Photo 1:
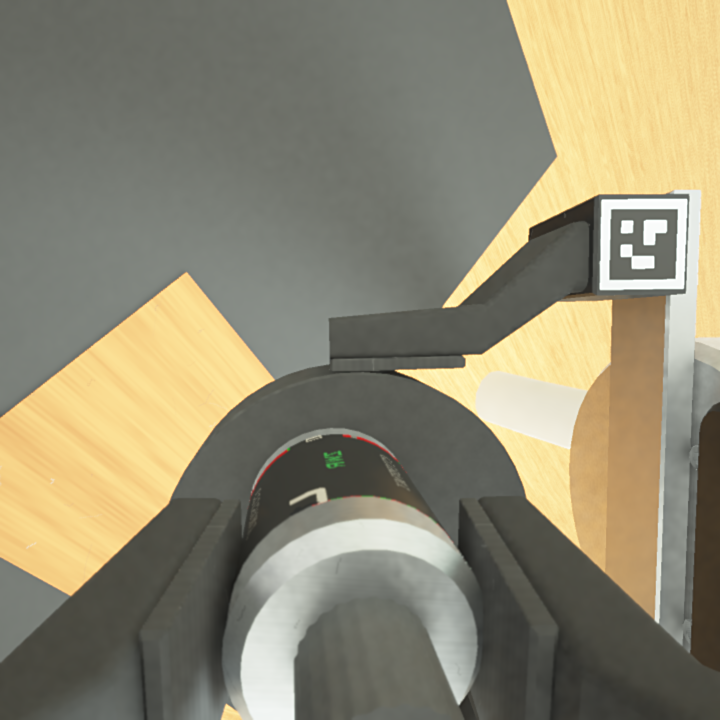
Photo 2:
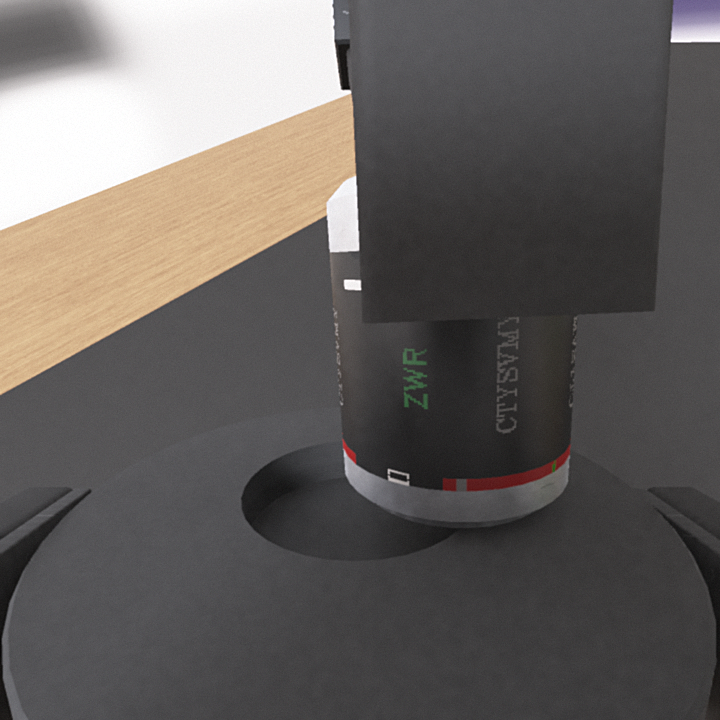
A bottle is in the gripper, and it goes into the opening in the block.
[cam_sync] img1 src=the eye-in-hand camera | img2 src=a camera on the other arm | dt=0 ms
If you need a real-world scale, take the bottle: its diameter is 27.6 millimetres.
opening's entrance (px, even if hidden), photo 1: (338, 563)
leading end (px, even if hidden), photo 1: (330, 501)
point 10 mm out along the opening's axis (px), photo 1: (344, 597)
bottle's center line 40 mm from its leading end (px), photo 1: (370, 693)
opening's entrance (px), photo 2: (358, 485)
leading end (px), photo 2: (451, 474)
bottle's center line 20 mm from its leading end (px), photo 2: (449, 322)
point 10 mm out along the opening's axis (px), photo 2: (356, 412)
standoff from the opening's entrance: 0.8 mm
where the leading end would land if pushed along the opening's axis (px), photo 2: (451, 480)
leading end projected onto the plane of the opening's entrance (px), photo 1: (330, 499)
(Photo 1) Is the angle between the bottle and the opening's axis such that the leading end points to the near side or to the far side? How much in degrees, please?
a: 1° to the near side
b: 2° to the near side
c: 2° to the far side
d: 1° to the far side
b
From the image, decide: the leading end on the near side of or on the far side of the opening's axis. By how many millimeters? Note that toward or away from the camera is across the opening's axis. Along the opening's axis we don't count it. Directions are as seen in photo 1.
near side, 12.2 mm
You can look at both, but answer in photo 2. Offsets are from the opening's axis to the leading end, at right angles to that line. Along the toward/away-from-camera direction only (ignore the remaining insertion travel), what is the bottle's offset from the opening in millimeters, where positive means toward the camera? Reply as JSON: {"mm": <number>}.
{"mm": -2.4}
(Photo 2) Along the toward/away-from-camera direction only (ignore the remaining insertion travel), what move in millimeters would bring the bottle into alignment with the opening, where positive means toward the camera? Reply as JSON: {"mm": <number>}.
{"mm": 2.4}
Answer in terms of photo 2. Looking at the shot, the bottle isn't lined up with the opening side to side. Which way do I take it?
Left
